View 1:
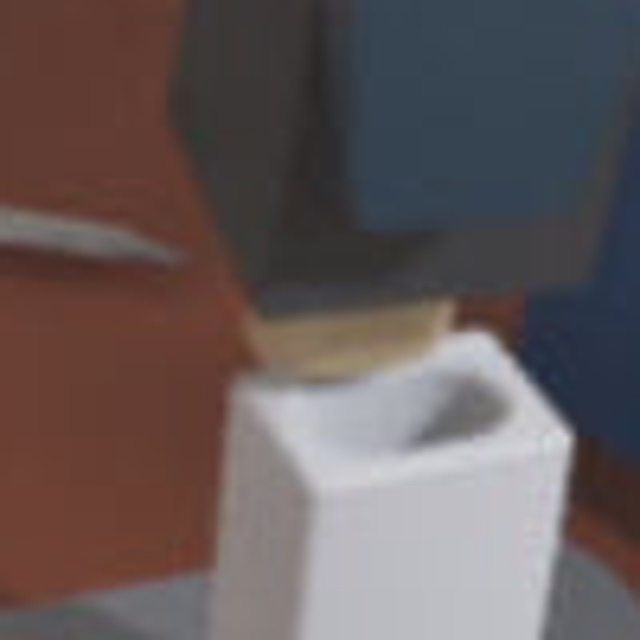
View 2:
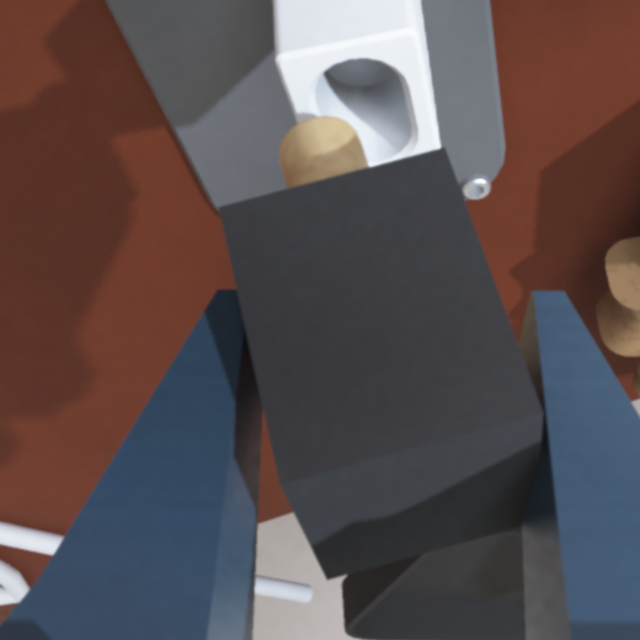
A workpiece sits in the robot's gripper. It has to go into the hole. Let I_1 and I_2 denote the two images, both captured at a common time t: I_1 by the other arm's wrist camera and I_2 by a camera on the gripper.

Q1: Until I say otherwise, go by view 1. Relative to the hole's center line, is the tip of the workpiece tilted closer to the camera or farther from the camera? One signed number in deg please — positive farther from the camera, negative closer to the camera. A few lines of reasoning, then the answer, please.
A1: If it were straight, the workpiece would be seen about 57° from end-on
It's seen about 48° from end-on
Its tail end leans 57 - 48 = 9° closer to the camera, so its tip points farther from the camera
Final answer: 9
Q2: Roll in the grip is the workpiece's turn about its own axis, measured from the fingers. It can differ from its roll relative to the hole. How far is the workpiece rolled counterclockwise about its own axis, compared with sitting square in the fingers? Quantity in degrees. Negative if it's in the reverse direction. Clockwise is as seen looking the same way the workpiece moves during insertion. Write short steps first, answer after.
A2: Across its tip, its midline runs from (251, 343) to (435, 321)
Square in the fingers, that would run from (248, 336) to (438, 328)
So it's rolled about 6° counterclockwise
Final answer: 6
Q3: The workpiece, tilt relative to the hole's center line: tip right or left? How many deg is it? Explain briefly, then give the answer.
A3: Tip at (344, 332)
10 mm back along its center line: (368, 215)
If it were straight, that would be at (358, 200)
The difference has a component of 11.6 px right
At about 15.95 px/mm, that's 11.6 / 15.95 = 0.7 mm
Its tail end leans asin(0.7 / 10) = 4° that way, so its tip points left
Final answer: 4° left
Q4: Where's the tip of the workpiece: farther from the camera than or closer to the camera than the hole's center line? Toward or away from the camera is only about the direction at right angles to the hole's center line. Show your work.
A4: View 1: tip at (344, 332), hole at (401, 404)
View 2: tip at (323, 165), hole at (365, 118)
Let g be the gap along the axis, d the offset away from view 1's camera, and s the offset to the right in view 1
s ≈ -4.2 mm
In view 1 it looks 4.2 mm out along the axis: 0.82 g + 0.57 d + 0.01 s = 4.2
In view 2 it looks -4.5 mm across the axis (right is positive): -0.93 d + 0.36 s = -4.5
Solving: g = 2.9 mm, d = 3.2 mm
Final answer: Farther
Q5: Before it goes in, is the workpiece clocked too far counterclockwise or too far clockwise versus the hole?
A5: clockwise
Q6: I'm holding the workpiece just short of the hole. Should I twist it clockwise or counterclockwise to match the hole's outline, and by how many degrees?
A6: Counterclockwise, 4 degrees.
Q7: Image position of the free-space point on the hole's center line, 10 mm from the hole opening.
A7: (417, 273)
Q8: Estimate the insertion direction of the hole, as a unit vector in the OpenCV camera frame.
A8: [-0.05, 0.82, 0.57]
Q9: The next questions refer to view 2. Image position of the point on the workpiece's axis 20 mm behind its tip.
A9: (371, 328)
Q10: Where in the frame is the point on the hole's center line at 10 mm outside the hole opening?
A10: (372, 199)
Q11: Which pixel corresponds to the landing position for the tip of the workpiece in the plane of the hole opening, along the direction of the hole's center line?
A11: (321, 143)
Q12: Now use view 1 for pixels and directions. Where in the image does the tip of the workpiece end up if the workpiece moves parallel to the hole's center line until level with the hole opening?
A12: (340, 369)
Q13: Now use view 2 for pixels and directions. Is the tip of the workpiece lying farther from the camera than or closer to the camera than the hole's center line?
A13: Farther
